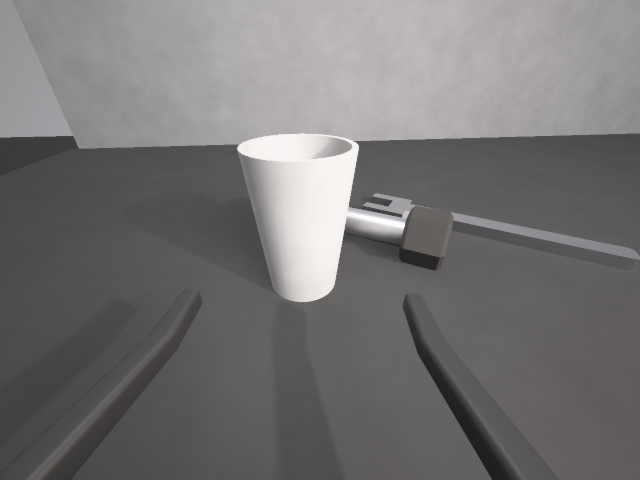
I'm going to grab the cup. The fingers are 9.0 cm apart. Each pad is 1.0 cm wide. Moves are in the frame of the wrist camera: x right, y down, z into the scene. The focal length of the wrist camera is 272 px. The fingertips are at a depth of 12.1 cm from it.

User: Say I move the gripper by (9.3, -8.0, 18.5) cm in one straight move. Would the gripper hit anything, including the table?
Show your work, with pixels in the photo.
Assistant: Path of the gripper's tip: (301, 299) to (395, 192)
Height above the table: 4.8 cm to 1.9 cm
After 5.5 cm, a finger hits the cup at (270, 245).
Answer: Yes.

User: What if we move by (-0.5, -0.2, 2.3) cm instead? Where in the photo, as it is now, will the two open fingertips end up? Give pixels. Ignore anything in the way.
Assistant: (211, 283) and (380, 286)

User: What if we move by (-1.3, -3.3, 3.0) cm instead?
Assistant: (201, 226) and (363, 228)
